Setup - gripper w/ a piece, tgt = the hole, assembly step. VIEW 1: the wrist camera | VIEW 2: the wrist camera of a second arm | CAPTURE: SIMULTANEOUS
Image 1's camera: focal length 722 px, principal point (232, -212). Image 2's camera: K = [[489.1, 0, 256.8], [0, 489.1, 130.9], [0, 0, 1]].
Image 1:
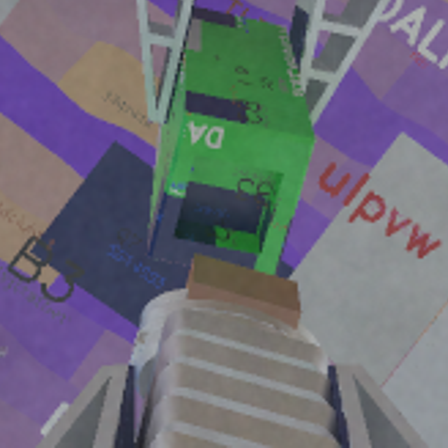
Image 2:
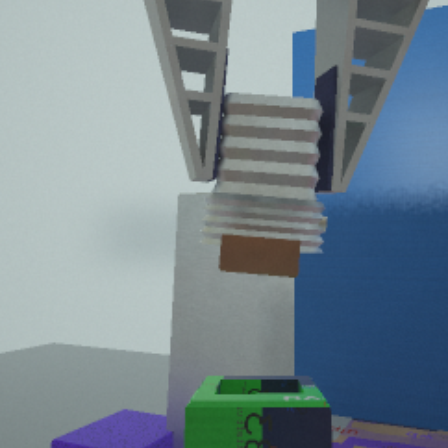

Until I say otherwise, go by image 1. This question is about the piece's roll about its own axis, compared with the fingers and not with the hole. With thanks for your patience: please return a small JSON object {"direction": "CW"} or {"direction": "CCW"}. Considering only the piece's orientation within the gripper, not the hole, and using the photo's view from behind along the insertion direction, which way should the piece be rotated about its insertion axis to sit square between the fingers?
{"direction": "CCW"}
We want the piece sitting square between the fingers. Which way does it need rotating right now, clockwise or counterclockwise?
It needs rotating counterclockwise, by 15.5°.
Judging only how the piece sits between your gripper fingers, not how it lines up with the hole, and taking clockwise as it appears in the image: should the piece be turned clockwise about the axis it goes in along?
No
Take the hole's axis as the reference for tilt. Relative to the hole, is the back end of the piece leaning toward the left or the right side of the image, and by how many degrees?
Toward the left side, 2.0 degrees
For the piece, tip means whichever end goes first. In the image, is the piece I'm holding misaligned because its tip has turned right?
Yes
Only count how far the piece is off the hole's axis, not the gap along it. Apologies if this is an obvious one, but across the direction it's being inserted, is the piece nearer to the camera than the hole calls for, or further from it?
further
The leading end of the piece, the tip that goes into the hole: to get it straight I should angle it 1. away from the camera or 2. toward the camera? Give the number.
2
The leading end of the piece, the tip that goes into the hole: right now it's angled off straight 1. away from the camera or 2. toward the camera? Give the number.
1
